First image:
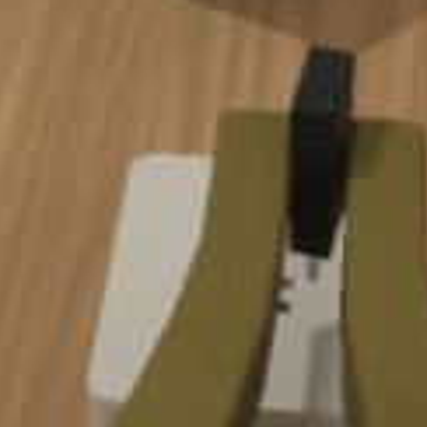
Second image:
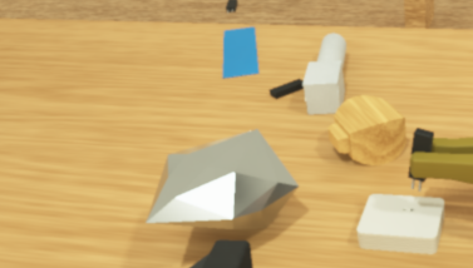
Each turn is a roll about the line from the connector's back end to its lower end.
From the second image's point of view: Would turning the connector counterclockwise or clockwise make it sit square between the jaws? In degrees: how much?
Counterclockwise, 10°
